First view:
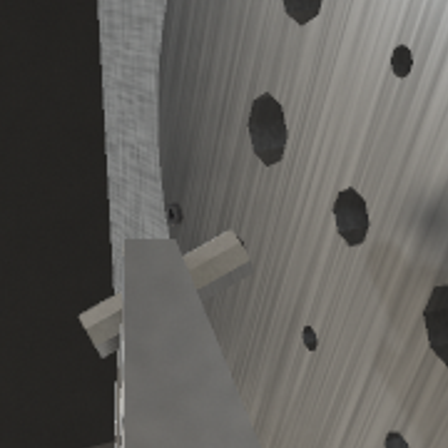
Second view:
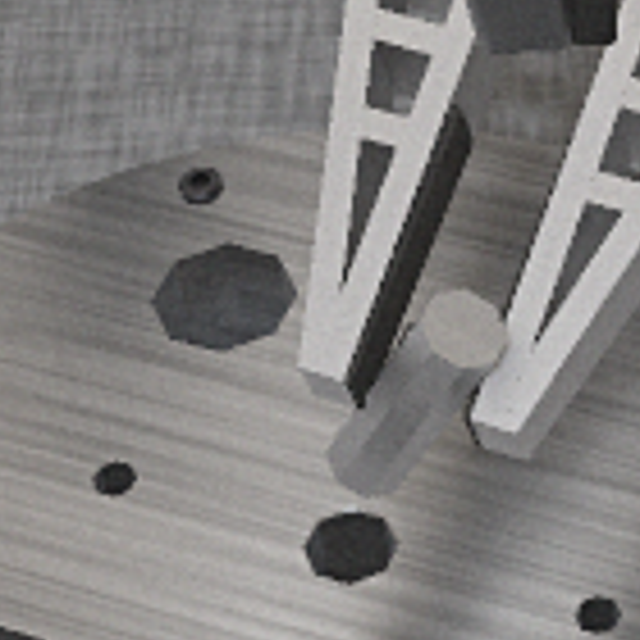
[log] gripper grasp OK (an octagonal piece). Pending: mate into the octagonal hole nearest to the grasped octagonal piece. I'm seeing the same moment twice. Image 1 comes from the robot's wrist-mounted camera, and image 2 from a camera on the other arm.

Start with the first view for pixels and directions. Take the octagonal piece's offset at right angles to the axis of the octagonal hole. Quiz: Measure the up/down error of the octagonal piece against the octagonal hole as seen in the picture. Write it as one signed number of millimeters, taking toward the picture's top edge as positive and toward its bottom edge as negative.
-2.3 mm

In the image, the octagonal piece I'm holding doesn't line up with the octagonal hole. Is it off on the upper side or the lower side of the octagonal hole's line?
lower

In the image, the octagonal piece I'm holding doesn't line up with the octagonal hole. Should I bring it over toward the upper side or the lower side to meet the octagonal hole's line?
upper

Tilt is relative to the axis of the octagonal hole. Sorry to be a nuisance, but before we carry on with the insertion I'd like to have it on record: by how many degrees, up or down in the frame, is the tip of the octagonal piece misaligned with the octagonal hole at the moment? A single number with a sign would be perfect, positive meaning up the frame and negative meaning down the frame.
+19°

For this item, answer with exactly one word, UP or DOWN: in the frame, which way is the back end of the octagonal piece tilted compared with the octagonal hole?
DOWN

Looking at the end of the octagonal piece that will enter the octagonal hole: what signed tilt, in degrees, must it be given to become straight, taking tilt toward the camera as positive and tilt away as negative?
-19°

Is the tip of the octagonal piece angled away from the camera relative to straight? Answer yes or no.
no

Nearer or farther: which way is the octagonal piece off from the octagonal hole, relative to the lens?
Farther
